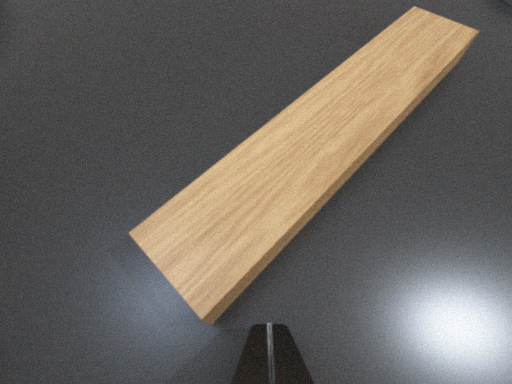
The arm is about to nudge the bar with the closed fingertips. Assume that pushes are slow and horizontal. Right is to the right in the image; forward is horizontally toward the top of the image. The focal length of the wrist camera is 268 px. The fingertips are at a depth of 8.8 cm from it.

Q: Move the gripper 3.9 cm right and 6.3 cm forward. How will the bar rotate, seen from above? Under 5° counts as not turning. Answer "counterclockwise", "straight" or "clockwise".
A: straight
